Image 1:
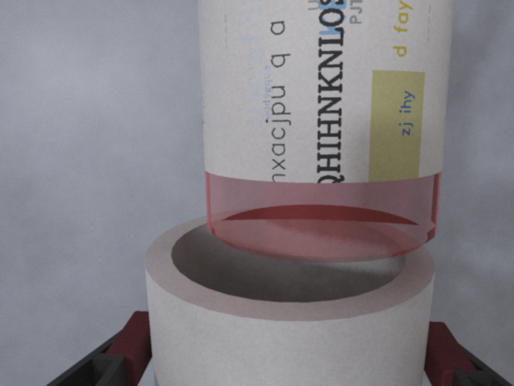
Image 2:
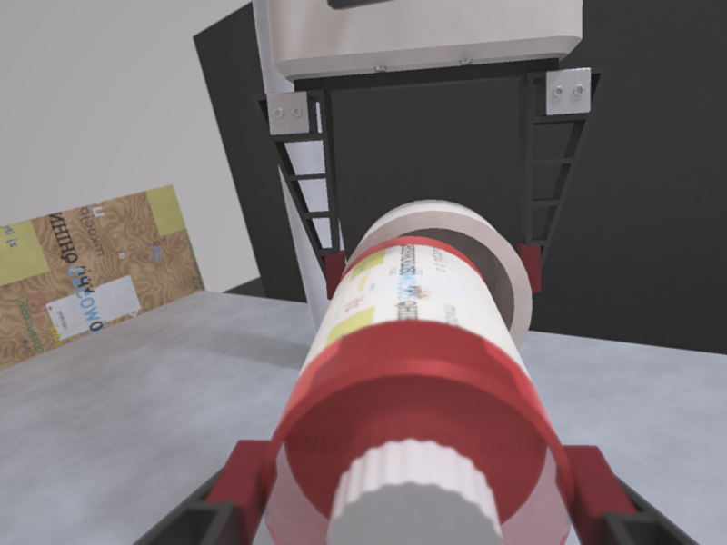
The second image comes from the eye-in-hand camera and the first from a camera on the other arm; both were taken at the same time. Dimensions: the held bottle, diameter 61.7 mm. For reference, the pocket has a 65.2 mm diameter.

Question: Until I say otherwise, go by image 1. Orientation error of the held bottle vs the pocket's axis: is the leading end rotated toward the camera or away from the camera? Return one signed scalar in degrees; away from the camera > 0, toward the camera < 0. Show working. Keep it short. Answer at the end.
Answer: If it were straight, the held bottle would be seen about 71° from end-on
It's seen about 75° from end-on
Its back end leans 75 - 71 = 4° away from the camera, so its leading end points toward the camera
So: -4
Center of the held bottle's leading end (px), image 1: x=316, y=226
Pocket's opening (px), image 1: x=285, y=244
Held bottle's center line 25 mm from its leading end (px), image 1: x=317, y=136
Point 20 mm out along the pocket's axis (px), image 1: x=286, y=176
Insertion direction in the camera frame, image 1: [0.01, 0.97, 0.24]
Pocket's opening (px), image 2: x=432, y=307
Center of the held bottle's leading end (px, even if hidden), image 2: x=411, y=311
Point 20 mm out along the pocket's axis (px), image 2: x=434, y=321
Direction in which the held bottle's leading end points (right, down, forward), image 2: [0.08, -0.27, 0.96]
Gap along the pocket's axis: 6.0 mm
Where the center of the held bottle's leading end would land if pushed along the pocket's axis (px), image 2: x=411, y=306
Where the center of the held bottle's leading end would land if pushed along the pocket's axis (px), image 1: x=316, y=245
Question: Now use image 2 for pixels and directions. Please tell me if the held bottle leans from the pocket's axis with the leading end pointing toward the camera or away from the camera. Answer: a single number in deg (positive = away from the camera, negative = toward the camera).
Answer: -3
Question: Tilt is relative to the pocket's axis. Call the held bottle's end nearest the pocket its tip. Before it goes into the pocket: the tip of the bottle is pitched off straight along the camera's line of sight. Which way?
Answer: Toward the lens
